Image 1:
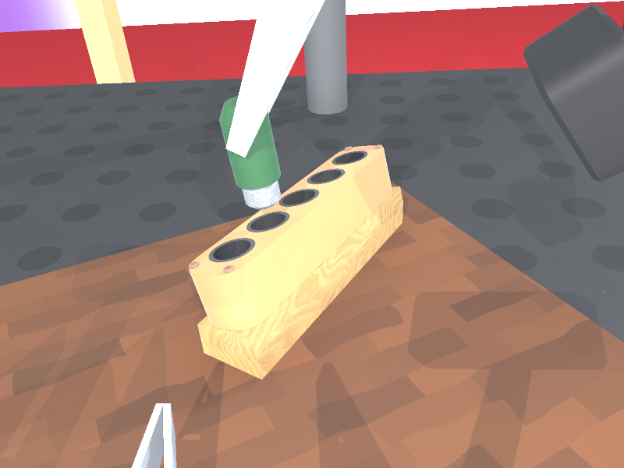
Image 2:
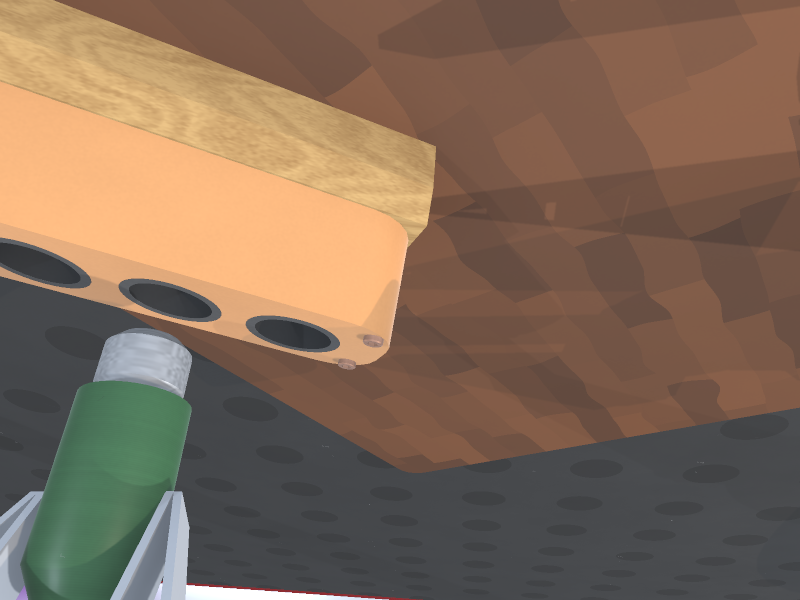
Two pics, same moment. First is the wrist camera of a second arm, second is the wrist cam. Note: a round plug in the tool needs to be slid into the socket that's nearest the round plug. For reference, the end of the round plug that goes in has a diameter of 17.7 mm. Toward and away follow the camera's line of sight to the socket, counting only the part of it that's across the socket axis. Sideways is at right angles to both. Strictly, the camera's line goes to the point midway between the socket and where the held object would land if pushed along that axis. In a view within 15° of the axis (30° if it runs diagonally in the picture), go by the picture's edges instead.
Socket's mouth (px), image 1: (267, 221)
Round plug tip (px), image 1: (264, 202)
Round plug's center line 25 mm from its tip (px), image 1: (253, 157)
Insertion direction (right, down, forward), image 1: [0.25, 0.88, 0.41]
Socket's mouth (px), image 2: (171, 301)
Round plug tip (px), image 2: (152, 341)
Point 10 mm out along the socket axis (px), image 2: (156, 343)
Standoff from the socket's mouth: 10.1 mm
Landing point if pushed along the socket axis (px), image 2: (167, 299)
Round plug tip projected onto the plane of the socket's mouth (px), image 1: (269, 220)
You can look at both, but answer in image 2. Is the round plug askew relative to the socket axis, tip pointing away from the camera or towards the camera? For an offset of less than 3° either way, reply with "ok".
Away
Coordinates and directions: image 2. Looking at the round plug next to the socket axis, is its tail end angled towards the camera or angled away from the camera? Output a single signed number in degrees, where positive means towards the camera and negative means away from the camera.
10
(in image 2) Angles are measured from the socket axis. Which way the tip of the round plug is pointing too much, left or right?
It points too much to the left.
